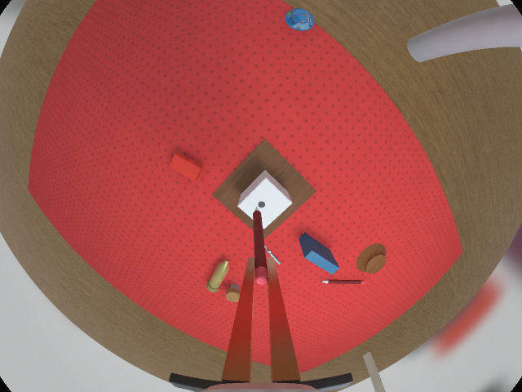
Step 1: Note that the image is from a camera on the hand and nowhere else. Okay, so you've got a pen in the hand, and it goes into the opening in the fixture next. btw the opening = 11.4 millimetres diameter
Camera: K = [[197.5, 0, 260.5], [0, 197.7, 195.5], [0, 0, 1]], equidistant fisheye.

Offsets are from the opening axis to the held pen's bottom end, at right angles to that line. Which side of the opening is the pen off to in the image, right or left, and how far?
Left, 7.2 mm
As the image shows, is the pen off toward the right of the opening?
No
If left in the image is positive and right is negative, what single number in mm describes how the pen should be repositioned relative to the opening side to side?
-7.2 mm
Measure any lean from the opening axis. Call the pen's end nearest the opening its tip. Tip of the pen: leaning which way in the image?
Left
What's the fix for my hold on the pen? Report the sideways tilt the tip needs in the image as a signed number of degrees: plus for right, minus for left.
3°
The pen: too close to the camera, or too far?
Too close
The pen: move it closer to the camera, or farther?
Farther
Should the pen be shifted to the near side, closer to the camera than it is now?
No
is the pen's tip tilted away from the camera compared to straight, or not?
no
